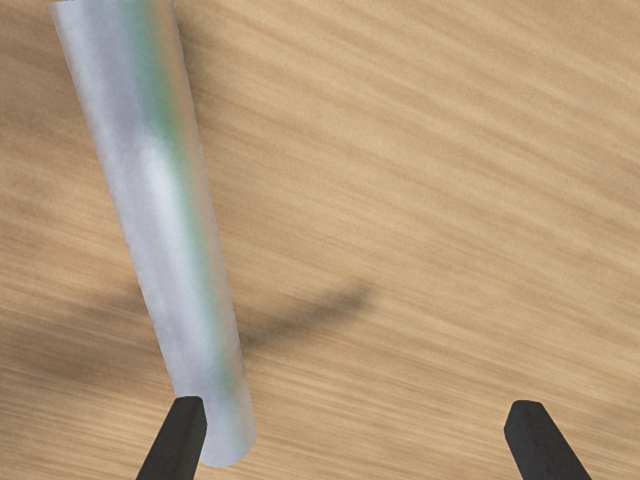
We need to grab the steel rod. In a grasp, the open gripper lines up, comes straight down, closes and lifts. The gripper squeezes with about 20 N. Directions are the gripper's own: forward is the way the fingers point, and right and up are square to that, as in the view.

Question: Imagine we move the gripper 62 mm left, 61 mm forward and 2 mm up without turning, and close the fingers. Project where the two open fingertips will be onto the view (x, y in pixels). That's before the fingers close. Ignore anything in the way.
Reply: (87, 276) and (292, 279)

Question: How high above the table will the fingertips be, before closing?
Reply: 12 mm

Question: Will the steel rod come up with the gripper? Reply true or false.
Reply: true
